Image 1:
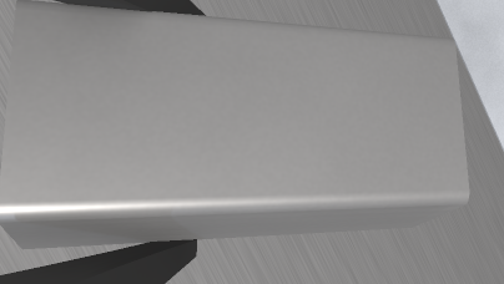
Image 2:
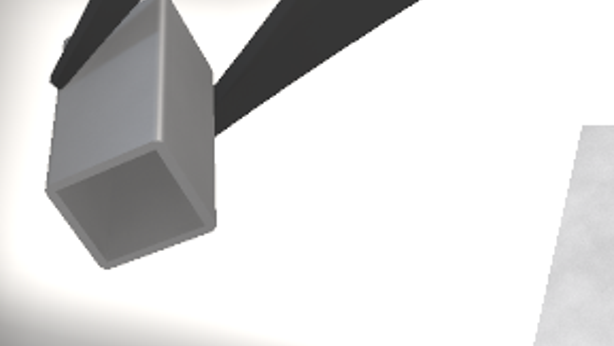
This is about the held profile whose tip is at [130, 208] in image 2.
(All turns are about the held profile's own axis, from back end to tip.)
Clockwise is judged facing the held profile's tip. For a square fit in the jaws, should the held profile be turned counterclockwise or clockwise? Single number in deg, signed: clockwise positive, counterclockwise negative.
-15

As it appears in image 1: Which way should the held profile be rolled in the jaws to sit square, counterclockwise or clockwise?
Clockwise

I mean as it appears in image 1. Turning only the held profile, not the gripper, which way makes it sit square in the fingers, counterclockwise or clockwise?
Clockwise
